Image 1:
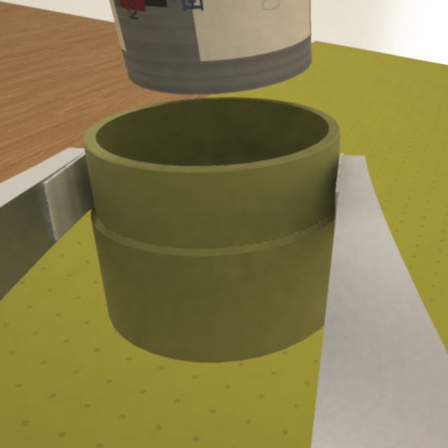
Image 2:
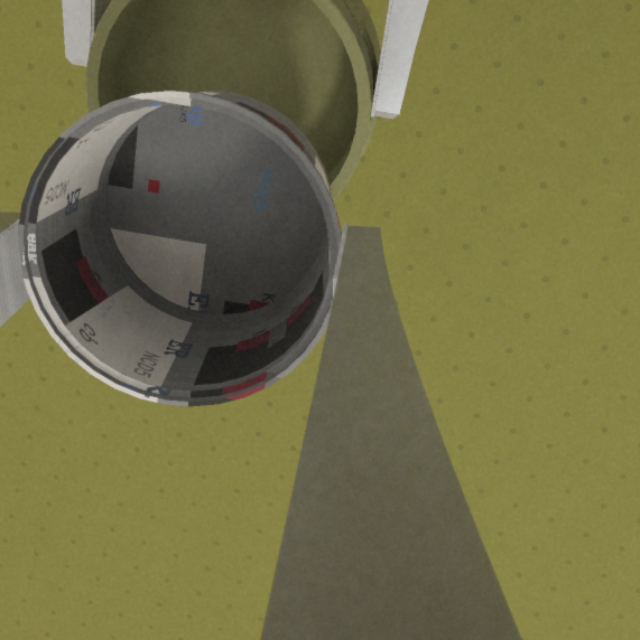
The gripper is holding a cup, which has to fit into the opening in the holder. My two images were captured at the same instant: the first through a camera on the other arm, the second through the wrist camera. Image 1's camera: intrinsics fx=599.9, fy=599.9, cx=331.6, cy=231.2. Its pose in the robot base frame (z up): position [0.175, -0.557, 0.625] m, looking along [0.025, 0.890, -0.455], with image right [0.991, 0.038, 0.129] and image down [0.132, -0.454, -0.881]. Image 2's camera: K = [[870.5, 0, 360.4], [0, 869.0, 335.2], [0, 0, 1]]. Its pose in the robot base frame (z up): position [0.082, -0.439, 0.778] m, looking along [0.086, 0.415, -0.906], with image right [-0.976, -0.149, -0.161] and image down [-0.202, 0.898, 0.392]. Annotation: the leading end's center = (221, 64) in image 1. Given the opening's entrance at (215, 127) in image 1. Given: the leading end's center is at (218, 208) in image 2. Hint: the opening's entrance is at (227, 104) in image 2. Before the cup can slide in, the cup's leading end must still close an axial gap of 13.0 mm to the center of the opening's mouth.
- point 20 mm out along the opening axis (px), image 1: (210, 53)
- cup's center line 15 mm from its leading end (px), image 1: (214, 12)
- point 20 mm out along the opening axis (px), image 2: (210, 121)
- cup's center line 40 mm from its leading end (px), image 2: (188, 249)
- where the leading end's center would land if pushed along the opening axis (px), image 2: (228, 193)
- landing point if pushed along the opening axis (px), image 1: (224, 106)
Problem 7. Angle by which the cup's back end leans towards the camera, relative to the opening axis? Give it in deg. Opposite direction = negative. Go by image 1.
5
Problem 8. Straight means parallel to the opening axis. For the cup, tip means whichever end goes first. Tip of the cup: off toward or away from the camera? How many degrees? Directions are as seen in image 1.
Away, 5°
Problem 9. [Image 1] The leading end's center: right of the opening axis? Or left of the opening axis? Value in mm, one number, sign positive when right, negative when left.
2.9
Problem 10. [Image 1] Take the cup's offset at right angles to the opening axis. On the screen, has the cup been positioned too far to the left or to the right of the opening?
It has been positioned too far to the right.
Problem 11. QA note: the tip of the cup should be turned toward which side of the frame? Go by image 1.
Left
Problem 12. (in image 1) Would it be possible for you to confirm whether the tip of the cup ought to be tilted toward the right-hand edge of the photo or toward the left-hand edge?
It ought to be tilted toward the left-hand edge.
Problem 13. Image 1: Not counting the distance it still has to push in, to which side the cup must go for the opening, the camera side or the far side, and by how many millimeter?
To the camera side, 22.0 mm.
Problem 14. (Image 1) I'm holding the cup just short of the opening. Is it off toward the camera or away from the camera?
It's off away from the camera.
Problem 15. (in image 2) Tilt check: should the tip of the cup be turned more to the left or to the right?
right
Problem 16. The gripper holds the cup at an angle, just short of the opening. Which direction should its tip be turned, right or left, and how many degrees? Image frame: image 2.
Right, 3 degrees
